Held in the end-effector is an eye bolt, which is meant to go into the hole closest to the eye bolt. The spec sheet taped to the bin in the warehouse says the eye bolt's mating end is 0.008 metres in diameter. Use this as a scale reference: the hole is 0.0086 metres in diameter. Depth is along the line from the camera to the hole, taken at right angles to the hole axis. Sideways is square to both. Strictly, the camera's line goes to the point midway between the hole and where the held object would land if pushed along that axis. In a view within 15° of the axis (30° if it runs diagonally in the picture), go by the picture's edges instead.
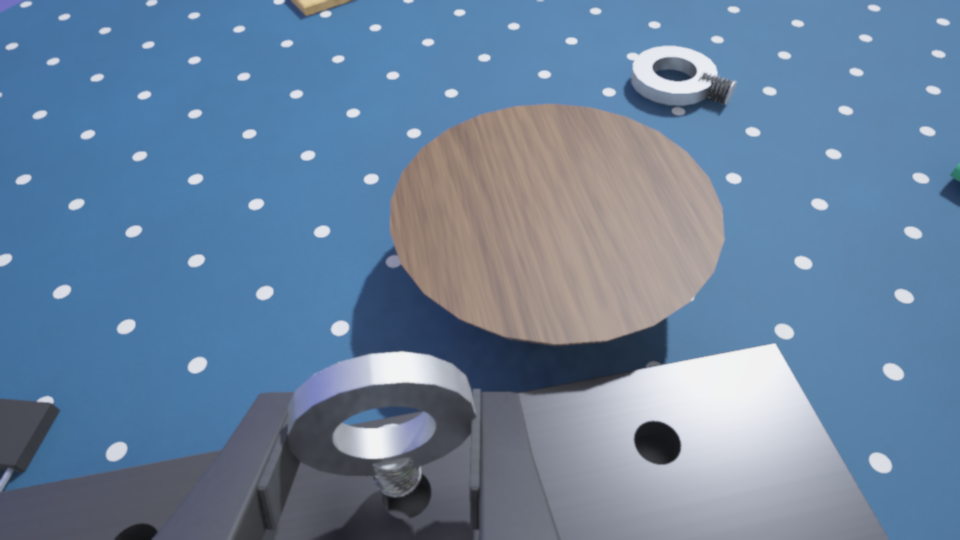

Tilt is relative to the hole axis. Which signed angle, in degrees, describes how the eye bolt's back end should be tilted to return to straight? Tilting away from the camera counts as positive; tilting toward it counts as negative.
-2°
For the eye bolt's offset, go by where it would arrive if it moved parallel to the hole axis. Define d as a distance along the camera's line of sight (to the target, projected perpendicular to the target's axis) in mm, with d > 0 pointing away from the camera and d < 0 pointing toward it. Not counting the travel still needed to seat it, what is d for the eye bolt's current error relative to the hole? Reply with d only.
1.2
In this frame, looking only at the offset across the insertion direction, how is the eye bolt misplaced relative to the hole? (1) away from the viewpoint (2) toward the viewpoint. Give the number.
1
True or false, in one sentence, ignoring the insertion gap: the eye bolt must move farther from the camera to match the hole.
False, it must not move farther from the camera.
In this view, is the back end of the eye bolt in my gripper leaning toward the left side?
No
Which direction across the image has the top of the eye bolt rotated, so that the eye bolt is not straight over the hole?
Right
